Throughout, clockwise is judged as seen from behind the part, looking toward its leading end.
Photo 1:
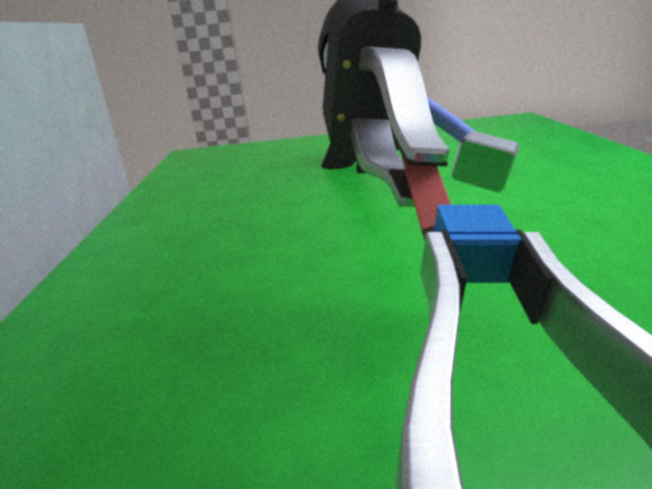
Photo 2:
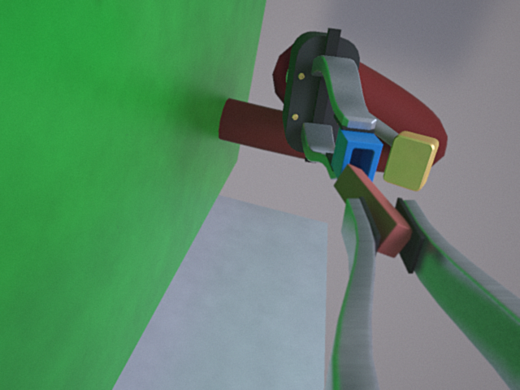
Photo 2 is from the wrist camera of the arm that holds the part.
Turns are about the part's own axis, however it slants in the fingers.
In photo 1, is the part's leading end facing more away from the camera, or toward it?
Toward
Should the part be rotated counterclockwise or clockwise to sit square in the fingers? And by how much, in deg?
26° counterclockwise
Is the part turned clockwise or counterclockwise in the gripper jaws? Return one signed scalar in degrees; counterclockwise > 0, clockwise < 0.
-26
